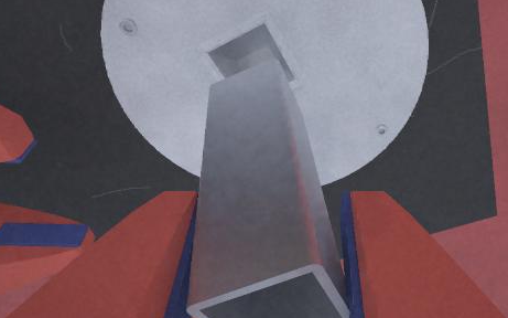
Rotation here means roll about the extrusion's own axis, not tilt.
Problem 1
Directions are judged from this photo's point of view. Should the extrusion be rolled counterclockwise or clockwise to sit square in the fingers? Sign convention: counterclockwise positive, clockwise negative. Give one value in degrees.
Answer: -20.3

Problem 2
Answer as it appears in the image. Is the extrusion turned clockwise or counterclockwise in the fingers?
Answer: Counterclockwise

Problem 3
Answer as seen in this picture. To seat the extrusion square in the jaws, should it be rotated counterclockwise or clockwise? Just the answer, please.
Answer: Clockwise

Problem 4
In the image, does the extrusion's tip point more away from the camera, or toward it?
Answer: Away

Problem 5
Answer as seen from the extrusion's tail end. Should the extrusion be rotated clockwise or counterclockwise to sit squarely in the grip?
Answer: Clockwise
